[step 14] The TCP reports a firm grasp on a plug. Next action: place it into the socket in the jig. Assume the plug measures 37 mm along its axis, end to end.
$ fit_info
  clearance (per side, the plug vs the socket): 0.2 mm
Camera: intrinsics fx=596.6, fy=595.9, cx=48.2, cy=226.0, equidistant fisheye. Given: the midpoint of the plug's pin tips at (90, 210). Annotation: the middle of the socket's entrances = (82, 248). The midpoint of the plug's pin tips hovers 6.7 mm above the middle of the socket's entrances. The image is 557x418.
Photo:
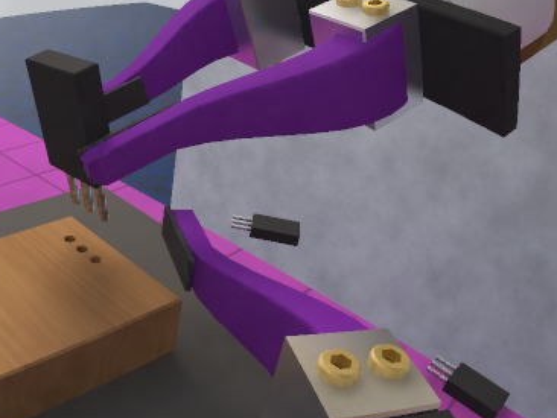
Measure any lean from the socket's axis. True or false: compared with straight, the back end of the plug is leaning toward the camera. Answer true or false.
true
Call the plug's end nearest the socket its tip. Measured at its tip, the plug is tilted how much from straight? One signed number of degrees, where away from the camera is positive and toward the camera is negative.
+7.8°
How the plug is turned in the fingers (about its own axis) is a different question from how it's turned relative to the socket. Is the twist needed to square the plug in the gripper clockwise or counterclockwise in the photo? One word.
clockwise
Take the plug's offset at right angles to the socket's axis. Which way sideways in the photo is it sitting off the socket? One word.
right
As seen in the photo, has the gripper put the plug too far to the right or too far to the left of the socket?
It has put it too far to the right.
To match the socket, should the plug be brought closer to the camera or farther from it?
Closer
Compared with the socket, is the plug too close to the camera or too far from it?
Too far
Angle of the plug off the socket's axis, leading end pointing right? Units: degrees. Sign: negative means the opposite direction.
10.9
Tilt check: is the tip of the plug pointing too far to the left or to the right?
right
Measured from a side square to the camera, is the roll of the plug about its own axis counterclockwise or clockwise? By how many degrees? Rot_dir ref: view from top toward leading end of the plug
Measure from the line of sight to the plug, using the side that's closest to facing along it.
counterclockwise, 33.2°
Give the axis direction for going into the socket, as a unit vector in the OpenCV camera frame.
[0.00, 0.86, 0.51]
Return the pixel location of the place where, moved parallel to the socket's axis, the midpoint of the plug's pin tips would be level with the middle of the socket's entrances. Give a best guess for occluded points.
(89, 235)
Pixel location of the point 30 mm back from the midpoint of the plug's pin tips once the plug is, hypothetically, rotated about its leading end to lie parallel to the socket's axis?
(94, 83)
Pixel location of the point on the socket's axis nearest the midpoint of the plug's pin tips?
(83, 222)
